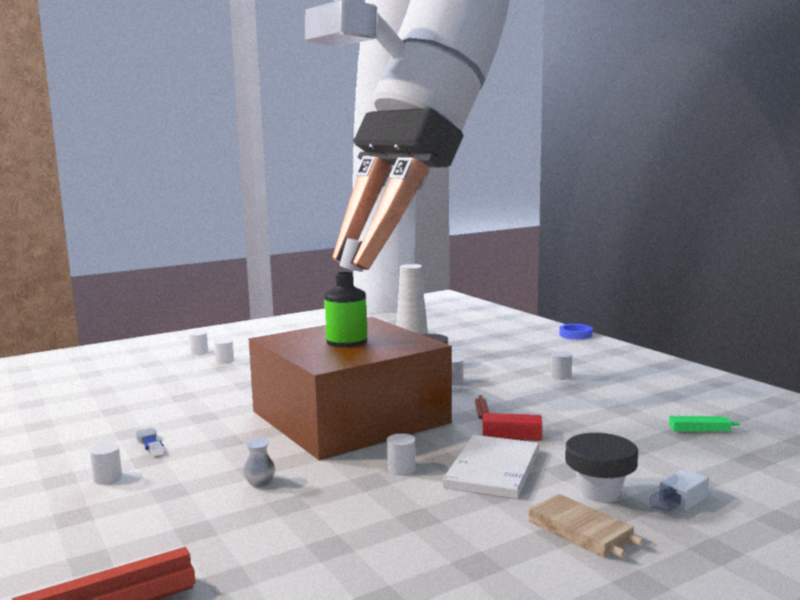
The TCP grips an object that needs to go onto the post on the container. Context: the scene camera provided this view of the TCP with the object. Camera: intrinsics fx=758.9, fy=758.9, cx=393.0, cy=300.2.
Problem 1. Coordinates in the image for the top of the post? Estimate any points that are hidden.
(344, 273)
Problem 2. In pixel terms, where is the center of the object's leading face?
(351, 268)
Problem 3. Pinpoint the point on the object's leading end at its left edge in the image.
(339, 265)
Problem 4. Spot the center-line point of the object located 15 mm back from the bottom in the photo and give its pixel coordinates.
(356, 249)
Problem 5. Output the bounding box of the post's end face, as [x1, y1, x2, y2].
[335, 271, 353, 275]
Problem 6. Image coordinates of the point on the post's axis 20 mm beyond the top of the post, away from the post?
(343, 247)
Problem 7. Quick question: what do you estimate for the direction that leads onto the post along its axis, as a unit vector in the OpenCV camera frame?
[0.02, 0.97, 0.22]
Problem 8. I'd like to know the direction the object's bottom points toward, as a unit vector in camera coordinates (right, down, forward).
[-0.28, 0.95, 0.13]
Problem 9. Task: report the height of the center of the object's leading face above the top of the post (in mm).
3.0
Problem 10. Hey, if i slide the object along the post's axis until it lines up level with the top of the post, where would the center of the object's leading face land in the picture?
(351, 272)
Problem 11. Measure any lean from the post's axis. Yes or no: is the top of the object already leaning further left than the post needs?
no
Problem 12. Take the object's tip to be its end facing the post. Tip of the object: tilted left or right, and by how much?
Left by 18°
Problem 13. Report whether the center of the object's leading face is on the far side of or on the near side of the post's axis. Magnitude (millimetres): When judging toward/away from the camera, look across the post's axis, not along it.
Can't tell exactly from this view: somewhere between 11.0 mm to the near side and 6.0 mm to the far side. A closer look or another angle would help.
